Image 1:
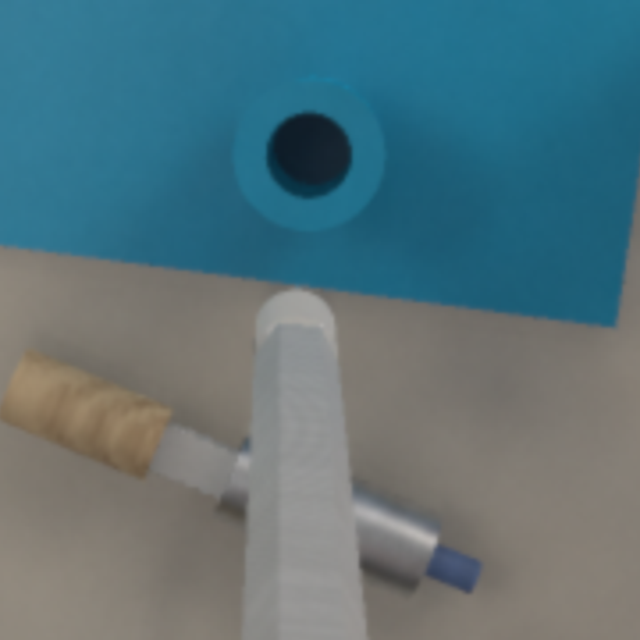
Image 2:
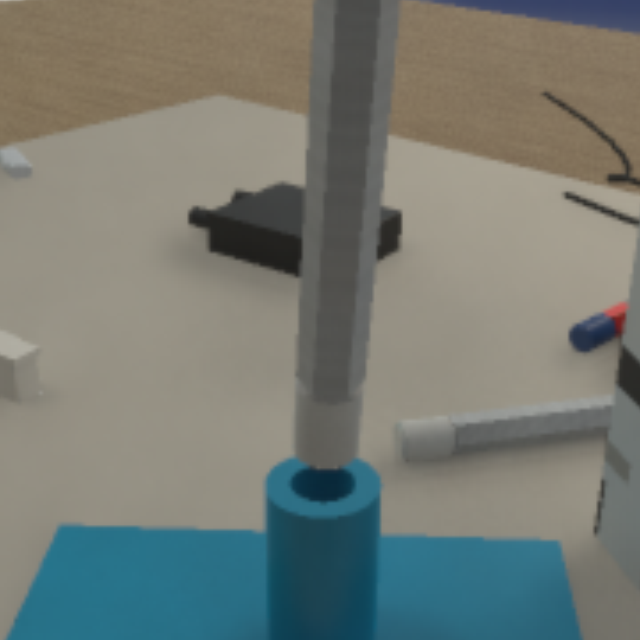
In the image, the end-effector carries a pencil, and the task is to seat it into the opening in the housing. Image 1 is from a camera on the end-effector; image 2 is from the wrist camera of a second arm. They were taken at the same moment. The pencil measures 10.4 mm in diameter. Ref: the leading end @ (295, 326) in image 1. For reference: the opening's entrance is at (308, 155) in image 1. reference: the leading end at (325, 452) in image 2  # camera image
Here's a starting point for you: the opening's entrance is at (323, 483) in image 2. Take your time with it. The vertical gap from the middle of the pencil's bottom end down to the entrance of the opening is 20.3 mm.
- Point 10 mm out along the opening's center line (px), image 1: (307, 159)
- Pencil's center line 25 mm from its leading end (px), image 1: (297, 385)
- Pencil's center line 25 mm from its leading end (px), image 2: (334, 319)
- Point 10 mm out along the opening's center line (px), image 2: (323, 436)
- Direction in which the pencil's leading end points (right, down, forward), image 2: [-0.09, 0.82, 0.56]
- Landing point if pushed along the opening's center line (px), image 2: (324, 556)
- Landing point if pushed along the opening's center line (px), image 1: (299, 306)

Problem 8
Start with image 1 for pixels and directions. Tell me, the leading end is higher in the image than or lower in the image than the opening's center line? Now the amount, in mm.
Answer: 21 mm lower

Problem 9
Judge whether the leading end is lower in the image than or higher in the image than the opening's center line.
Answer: Lower

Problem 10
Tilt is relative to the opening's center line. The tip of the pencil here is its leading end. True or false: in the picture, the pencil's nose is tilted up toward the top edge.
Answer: True

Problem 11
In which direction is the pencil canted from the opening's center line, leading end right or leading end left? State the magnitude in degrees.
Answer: 2 degrees left

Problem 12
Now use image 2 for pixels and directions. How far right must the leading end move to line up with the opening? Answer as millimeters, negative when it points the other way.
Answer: 0

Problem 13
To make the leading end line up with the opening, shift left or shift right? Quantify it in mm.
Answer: 0 mm
